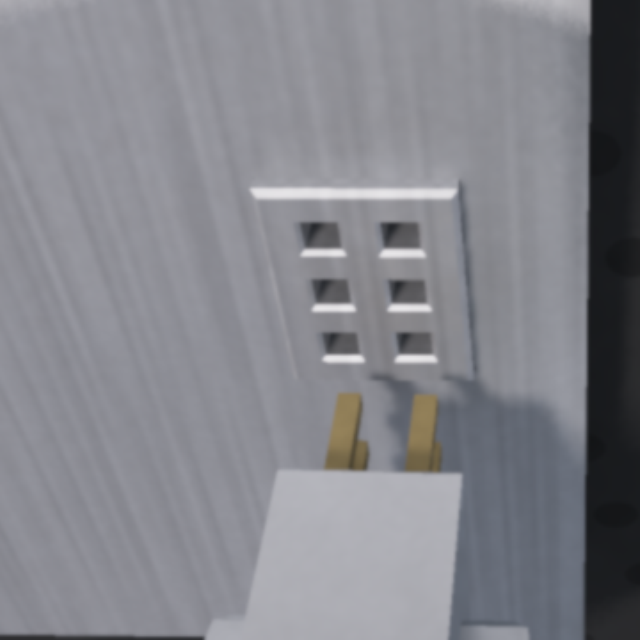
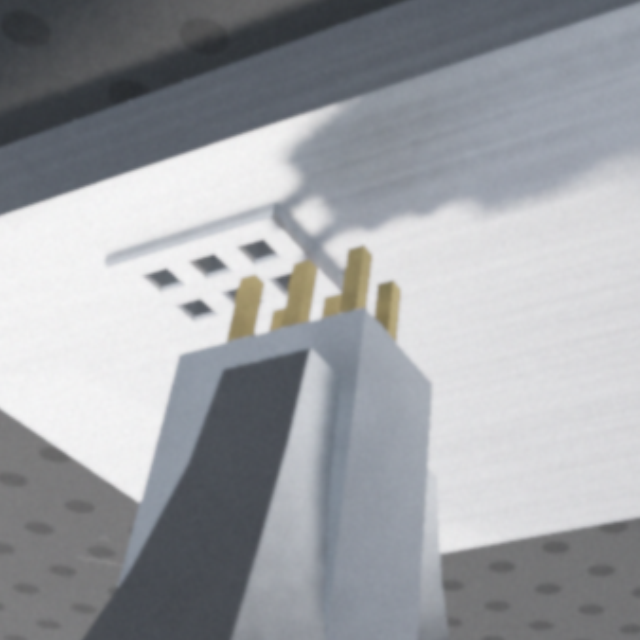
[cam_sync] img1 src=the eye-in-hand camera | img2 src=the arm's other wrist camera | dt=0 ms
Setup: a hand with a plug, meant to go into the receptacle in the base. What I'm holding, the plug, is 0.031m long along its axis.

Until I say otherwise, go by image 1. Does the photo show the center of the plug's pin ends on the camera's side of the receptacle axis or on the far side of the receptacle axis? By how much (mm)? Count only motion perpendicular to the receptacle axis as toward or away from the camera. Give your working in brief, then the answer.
Image 1: tip at [394, 447], receptacle at [369, 295]
Image 2: tip at [321, 283], receptacle at [226, 282]
Let g be the gap along the axis, d the offset away from image 1's camera, and s the offset to the right in image 1
s ≈ 3.2 mm
In image 1 it looks 10.1 mm out along the axis: 0.73 g + 0.69 d - 0.02 s = 10.1
In image 2 it looks -1.3 mm out along the axis: 0.83 g - 0.29 d - 0.48 s = -1.3
Solving: g = 4.0 mm, d = 10.5 mm
=> 10.5 mm to the far side
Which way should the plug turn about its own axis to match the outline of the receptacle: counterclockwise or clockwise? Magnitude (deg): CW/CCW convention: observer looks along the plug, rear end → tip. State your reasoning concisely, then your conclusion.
Across its tip, its midline runs from [346, 446] to [441, 448]
Matched to the receptacle, that would run from [346, 447] to [441, 448]
So it's rolled about 1° clockwise
=> 1° counterclockwise
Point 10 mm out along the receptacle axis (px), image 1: [348, 415]
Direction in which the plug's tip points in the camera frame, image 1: [0.02, -0.67, 0.74]
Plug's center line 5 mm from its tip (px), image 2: [312, 335]
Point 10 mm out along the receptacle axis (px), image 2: [202, 382]
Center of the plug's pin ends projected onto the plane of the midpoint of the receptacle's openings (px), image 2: [327, 244]
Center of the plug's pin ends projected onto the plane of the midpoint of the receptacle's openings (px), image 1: [400, 403]
